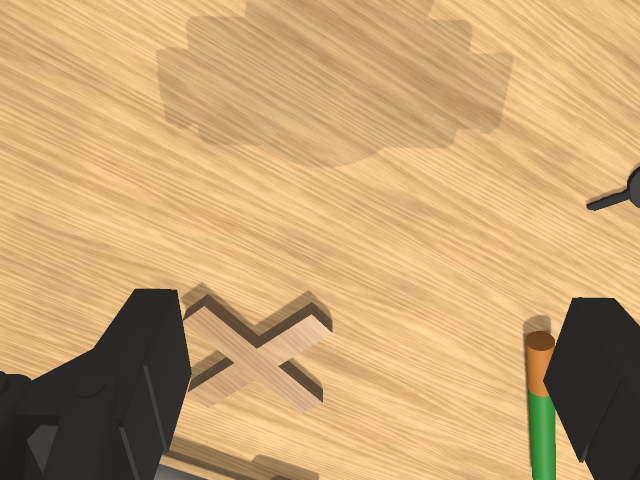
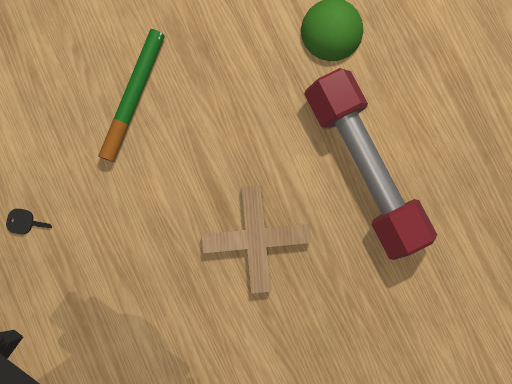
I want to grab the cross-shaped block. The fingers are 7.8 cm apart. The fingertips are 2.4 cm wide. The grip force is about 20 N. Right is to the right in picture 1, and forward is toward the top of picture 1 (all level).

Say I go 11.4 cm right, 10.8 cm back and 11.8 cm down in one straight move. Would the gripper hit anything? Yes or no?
No
